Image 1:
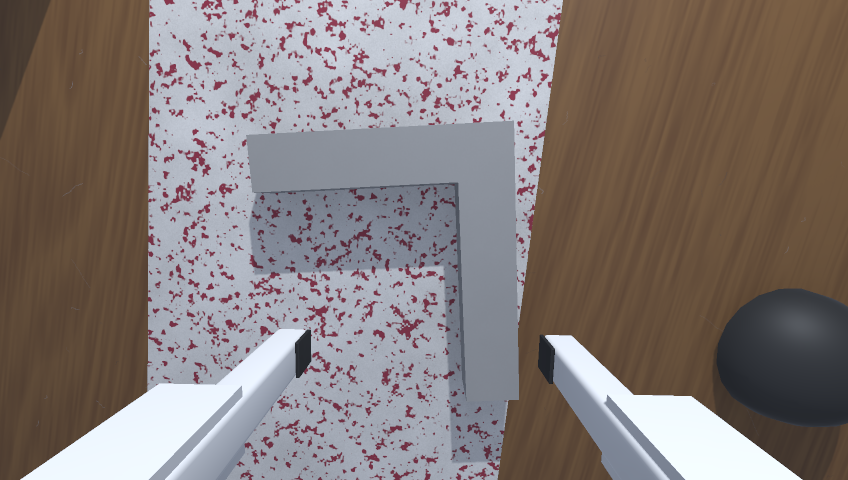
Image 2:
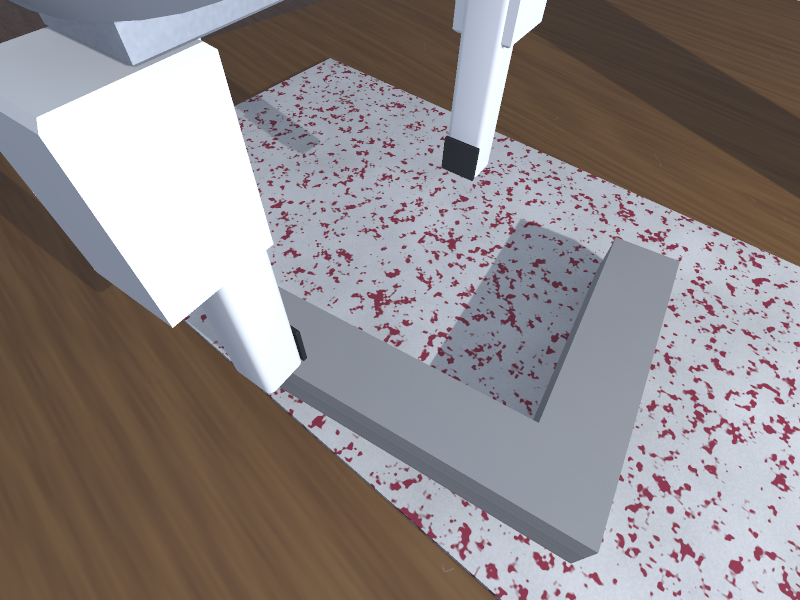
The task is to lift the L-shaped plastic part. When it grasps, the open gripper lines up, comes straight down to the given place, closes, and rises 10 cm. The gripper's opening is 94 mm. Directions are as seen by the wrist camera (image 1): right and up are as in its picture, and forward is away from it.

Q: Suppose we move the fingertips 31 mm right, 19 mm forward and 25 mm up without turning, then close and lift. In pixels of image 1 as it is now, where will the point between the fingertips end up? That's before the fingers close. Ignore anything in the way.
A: (492, 281)

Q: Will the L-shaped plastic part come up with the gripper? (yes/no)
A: no

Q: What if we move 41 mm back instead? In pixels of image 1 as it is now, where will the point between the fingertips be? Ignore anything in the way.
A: (424, 390)

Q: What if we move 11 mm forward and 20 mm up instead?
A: (424, 295)

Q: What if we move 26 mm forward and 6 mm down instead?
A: (424, 343)

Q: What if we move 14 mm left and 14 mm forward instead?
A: (394, 338)

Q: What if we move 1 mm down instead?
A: (424, 349)
